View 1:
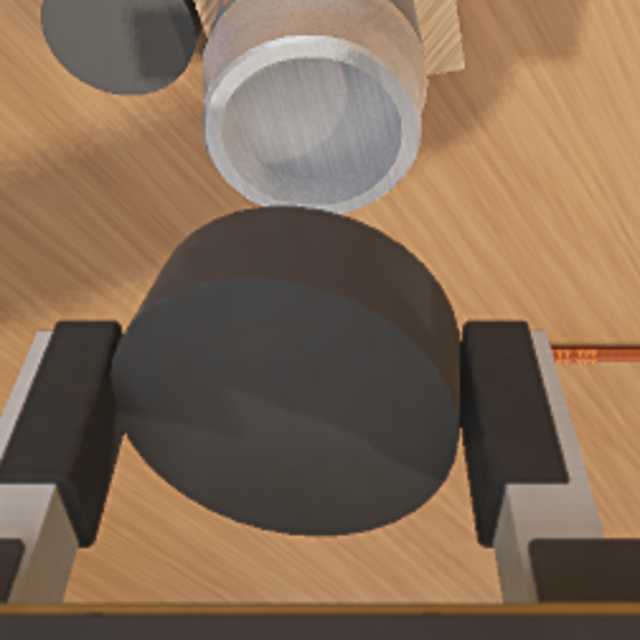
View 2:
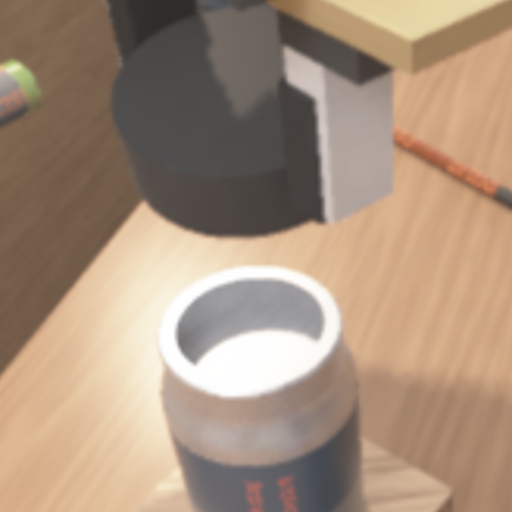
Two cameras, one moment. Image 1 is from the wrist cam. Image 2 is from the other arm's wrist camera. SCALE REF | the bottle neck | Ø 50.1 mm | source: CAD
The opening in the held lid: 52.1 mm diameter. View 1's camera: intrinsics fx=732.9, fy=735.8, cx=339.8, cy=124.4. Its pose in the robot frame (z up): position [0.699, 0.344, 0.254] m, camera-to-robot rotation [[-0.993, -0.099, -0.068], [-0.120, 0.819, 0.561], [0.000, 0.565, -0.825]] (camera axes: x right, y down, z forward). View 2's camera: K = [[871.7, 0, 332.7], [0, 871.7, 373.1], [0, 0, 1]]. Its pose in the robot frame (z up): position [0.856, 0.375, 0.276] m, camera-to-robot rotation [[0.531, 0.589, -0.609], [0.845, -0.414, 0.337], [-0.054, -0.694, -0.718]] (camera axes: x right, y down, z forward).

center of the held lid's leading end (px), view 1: [303, 335]
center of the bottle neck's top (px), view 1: [311, 136]
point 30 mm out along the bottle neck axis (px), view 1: [306, 226]
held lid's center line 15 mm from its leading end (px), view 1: [284, 402]
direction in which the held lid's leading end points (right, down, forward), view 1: [0.15, -0.45, 0.88]
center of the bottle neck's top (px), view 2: [249, 324]
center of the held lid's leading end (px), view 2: [249, 150]
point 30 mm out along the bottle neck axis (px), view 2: [234, 234]
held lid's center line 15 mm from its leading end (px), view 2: [239, 98]
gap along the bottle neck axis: 50.1 mm
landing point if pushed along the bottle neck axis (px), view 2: [271, 312]
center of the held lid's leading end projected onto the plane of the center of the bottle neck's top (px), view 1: [312, 162]
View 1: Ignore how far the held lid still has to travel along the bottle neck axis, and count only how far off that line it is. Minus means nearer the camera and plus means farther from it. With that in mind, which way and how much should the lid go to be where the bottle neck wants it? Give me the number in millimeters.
-7.4 mm
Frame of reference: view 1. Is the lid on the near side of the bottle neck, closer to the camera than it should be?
No
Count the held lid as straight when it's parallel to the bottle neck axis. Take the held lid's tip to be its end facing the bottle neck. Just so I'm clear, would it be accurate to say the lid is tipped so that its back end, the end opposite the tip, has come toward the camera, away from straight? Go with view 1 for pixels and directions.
Yes
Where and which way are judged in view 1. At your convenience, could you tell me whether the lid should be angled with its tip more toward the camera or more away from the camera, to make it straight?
Toward
